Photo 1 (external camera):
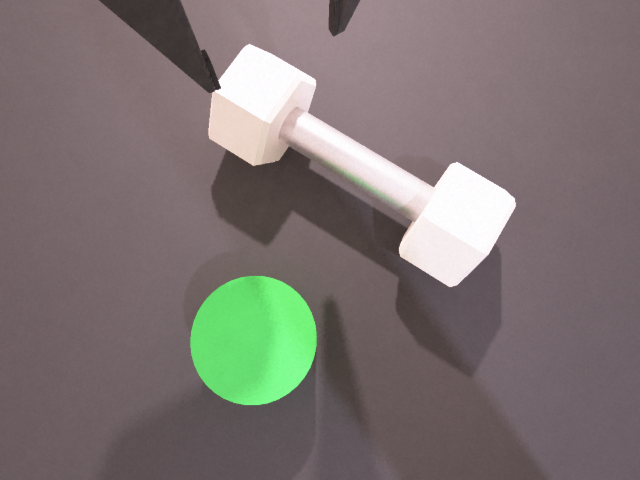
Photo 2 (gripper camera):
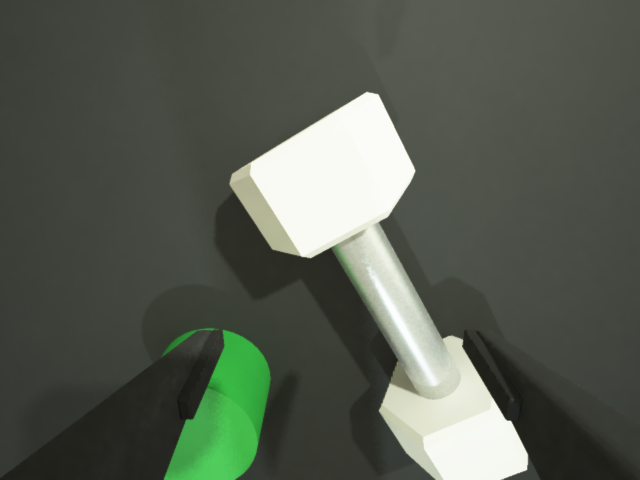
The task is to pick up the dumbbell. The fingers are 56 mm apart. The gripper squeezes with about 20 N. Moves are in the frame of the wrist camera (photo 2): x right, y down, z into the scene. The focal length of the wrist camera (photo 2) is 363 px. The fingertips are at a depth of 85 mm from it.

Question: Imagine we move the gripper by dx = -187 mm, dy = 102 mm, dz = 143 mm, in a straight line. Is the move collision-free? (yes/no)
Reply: no
